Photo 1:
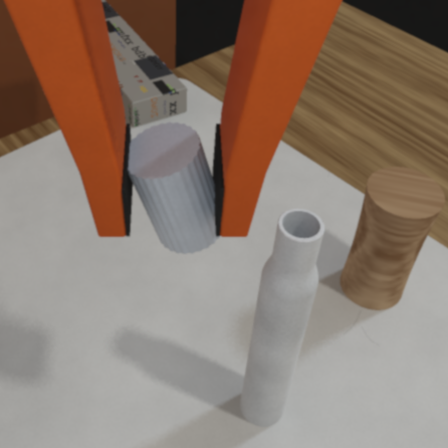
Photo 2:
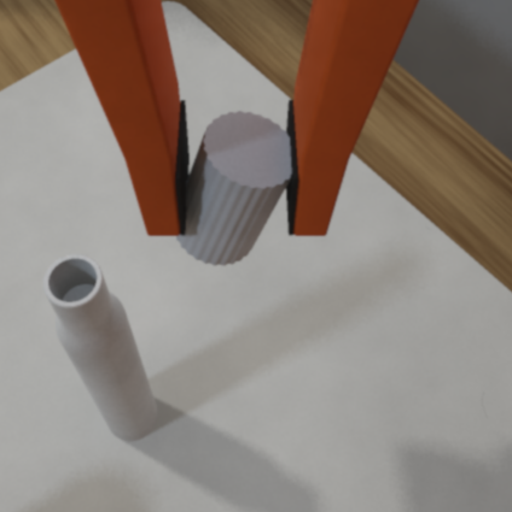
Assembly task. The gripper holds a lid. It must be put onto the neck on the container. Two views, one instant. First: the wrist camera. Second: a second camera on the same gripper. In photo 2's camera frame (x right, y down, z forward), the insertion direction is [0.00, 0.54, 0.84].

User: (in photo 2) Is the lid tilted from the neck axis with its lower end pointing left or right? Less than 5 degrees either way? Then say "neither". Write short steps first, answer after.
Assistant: Lower end at [214, 228]
30 mm back along its center line: [250, 150]
If it were straight, that would be at [210, 155]
The difference has a component of 40.2 px right
At about 4.87 px/mm, that's 40.2 / 4.87 = 8.3 mm
Its top leans asin(8.3 / 30) = 16° that way, so its lower end points left
So: Left

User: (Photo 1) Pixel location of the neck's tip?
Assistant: [301, 224]

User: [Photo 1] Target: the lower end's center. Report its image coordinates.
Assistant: [191, 225]

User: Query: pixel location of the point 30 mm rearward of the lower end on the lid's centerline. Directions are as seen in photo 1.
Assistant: [162, 151]

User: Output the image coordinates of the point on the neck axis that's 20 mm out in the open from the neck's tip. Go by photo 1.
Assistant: [311, 175]

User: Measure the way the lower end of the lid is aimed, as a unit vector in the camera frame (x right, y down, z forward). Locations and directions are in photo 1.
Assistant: [0.27, 0.65, 0.71]

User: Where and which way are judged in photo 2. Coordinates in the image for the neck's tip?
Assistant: [72, 279]

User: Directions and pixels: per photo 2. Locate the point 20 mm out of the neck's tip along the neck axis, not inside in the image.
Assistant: [54, 239]

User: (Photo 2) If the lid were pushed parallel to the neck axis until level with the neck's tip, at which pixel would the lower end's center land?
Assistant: [215, 246]

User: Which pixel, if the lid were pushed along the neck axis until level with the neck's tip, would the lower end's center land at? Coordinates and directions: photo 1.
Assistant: [190, 246]

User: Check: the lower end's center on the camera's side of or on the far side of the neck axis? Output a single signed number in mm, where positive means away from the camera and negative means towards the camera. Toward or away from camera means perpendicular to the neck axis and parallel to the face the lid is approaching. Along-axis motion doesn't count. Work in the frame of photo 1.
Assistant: -15.0

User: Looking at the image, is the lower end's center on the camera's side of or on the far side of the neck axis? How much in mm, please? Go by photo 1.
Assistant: Camera's side, 15.0 mm

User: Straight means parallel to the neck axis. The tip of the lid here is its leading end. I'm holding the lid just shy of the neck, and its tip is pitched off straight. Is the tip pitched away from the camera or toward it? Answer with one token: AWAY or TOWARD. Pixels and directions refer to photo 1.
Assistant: AWAY
